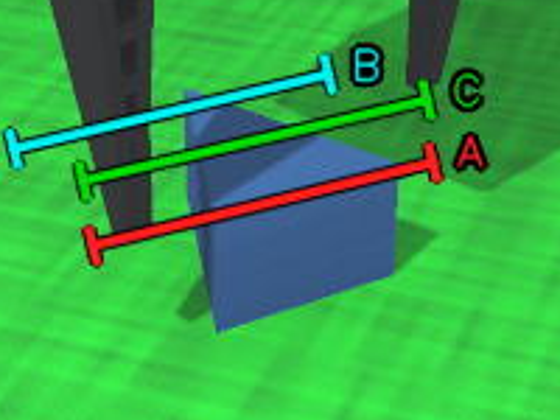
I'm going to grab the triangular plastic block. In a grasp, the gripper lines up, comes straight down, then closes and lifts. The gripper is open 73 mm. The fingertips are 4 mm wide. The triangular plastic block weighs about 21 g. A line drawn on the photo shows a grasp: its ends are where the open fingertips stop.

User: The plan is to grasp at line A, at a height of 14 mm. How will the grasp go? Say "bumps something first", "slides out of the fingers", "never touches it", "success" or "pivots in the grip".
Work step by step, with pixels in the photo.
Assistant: Open fingertips: [92, 245] and [432, 162]
Way in: clear.
The fingers overlap it by 11 mm from their tips.
Width at the pads: 27 mm
Once gripped, the pads press on it about 20° from head-on.
Weight: about 21 g
Center of mass: [264, 209], 1 mm horizontally from the middle of where it's gripped
The pads can hold that.
Answer: success
